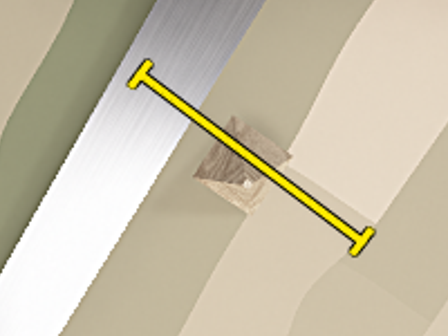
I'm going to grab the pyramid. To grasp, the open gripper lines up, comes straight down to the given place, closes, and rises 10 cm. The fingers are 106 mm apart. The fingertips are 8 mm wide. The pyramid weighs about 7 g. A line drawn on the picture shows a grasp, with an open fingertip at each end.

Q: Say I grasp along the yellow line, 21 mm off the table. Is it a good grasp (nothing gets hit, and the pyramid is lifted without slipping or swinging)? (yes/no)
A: yes
